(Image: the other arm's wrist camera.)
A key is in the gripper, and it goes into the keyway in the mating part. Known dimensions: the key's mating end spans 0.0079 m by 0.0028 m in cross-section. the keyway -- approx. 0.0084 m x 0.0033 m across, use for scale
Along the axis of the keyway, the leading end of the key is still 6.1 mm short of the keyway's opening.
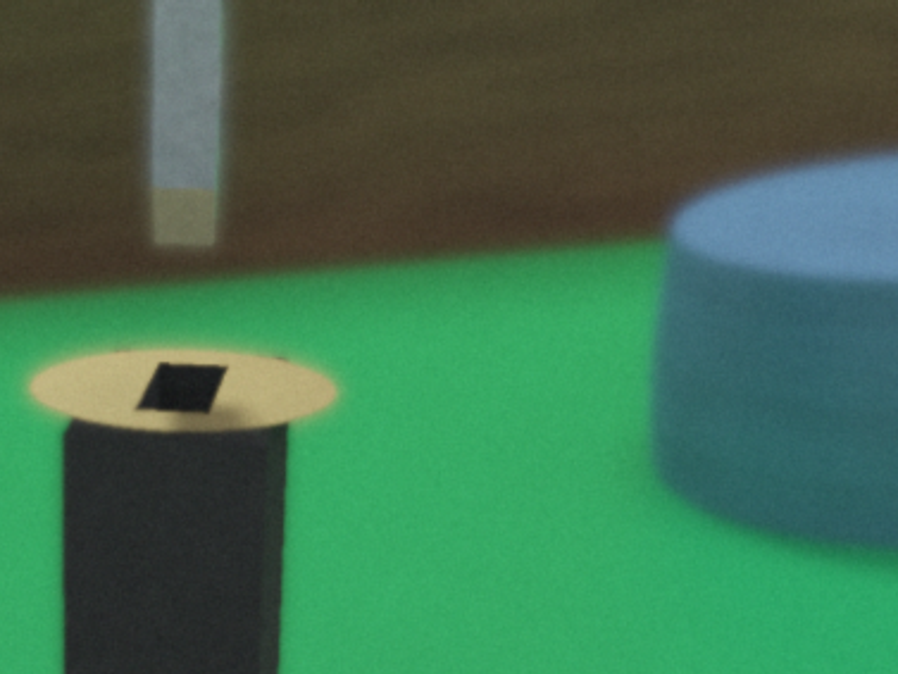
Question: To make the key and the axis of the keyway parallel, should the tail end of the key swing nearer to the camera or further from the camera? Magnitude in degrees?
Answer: 0°
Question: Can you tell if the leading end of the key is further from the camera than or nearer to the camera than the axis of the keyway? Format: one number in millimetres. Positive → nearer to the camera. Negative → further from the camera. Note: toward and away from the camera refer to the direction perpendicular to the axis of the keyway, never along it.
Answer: -2.4
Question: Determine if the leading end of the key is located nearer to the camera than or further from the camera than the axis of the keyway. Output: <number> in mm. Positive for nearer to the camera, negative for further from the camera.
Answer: -2.4
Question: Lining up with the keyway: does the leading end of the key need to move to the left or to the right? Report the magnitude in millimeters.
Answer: 0.0 mm
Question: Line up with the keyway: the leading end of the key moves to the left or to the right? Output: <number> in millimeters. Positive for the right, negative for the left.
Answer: 0.0
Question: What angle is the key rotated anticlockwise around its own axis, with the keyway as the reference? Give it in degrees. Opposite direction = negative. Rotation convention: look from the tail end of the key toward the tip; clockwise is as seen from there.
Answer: 5
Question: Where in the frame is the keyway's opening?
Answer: (183, 388)
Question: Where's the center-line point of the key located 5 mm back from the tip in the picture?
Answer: (187, 124)
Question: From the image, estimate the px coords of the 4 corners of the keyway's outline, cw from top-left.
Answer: (159, 363), (229, 366), (209, 415), (133, 411)
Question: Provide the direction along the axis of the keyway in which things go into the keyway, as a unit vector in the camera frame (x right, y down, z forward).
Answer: [-0.01, 0.89, 0.45]
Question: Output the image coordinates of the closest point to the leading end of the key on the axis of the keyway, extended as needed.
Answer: (185, 251)
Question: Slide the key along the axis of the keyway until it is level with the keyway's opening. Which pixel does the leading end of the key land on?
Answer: (182, 374)
